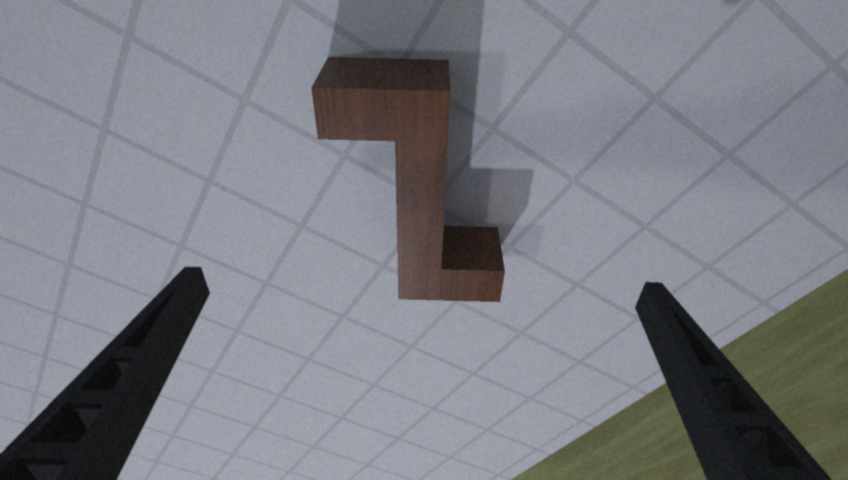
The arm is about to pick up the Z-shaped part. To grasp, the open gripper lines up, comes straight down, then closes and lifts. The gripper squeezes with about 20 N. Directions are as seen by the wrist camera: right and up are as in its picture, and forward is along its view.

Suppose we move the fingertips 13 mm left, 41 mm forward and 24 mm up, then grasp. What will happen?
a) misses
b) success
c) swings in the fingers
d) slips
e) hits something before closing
b

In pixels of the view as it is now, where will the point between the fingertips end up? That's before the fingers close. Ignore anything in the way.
[384, 204]

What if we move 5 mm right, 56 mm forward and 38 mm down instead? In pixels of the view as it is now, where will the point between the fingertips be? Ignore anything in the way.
[436, 375]
